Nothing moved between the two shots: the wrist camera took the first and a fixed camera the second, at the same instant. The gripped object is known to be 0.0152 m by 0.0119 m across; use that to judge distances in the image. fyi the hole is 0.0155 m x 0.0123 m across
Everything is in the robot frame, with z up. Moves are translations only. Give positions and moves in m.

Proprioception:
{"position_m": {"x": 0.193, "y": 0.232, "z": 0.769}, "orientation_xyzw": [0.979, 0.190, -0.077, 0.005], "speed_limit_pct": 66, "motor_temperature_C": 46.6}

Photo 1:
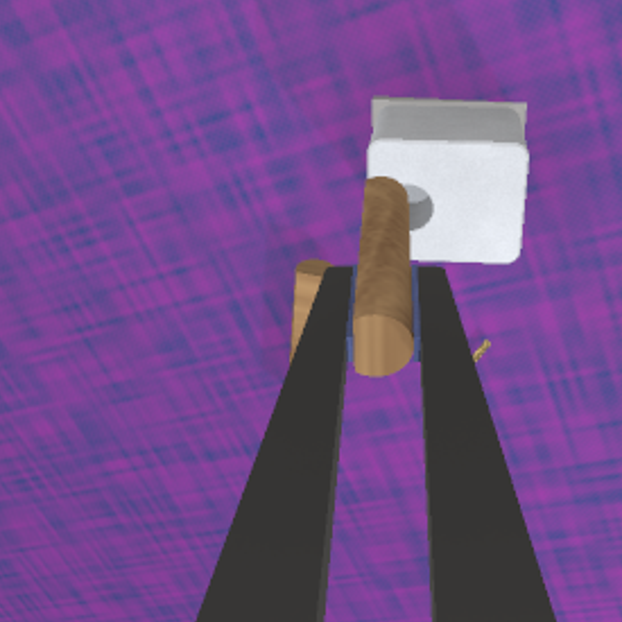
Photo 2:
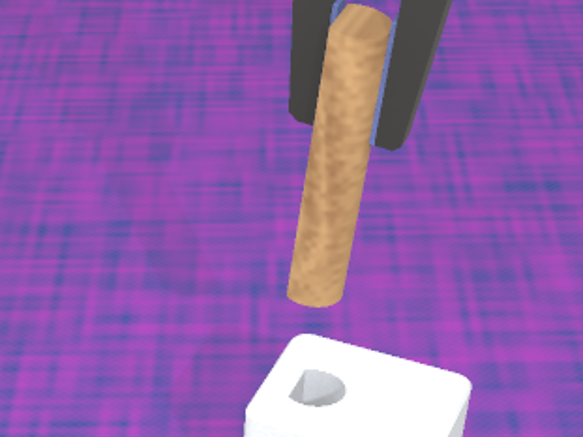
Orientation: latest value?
[0.979, 0.190, -0.077, 0.005]
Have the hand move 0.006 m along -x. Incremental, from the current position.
{"x": -0.006, "y": 0.000, "z": 0.000}
